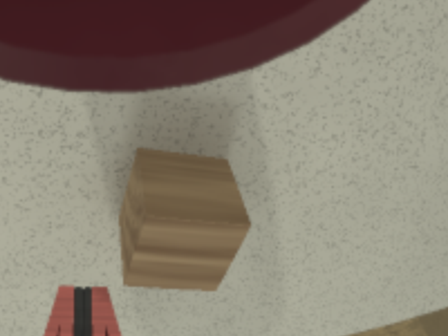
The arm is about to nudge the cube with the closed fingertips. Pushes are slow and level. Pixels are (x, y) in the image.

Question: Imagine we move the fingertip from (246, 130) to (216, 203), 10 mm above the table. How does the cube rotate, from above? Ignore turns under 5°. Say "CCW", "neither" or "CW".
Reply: CW
